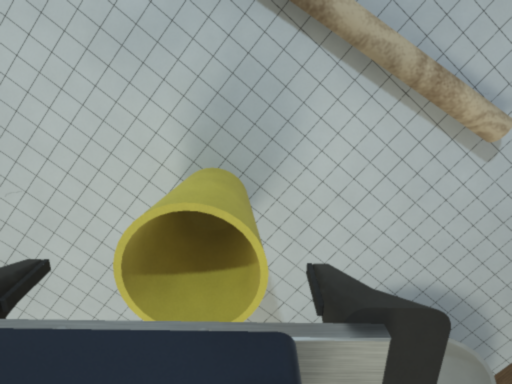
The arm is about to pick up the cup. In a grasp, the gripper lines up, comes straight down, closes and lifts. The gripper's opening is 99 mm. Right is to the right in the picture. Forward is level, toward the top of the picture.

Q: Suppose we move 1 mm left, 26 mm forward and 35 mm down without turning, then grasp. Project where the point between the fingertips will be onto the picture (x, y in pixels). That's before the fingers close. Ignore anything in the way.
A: [187, 176]

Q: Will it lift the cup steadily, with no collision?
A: No
